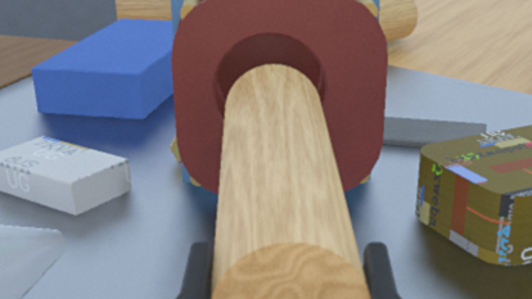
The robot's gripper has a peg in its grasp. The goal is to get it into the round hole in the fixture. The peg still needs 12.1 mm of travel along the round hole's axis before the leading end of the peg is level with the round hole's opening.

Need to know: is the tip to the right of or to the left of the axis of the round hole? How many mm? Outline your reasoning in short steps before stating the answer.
Tip at [273, 112], round hole at [270, 91]
Gap along the axis ≈ 12.1 mm
Pushed straight in, it lands at [272, 99]
Its miss has a component of 1.3 px to the right
Scale that way ≈ 3.66 px/mm
Offset = 1.3 / 3.66 = 0.4 mm
So: 0.4 mm right
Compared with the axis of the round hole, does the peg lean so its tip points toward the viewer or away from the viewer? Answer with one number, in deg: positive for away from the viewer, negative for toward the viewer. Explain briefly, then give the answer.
If it were straight, the peg would be seen about 17° from end-on
It's seen about 17° from end-on
Its tail end leans 17 - 17 = 0°
So: 0
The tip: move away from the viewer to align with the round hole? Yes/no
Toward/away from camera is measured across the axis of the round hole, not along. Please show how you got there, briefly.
Tip at [273, 112], round hole at [270, 91]
Gap along the axis ≈ 12.1 mm
Pushed straight in, it lands at [272, 99]
Its miss has a component of 7.5 px away from the viewer
Scale that way ≈ 3.61 px/mm
Offset = 7.5 / 3.61 = 2.1 mm
So: No
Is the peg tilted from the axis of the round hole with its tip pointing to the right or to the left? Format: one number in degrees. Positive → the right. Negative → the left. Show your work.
Tip at [273, 112]
50 mm back along its center line: [279, 184]
If it were straight, that would be at [279, 184]
The difference has a component of 0.3 px to the left
At about 4.75 px/mm, that's 0.3 / 4.75 = 0.1 mm
Its tail end leans asin(0.1 / 50) = 0° that way
So: 0
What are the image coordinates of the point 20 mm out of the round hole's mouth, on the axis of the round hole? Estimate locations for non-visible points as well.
[272, 114]
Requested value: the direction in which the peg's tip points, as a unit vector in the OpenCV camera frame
[-0.04, -0.49, 0.87]
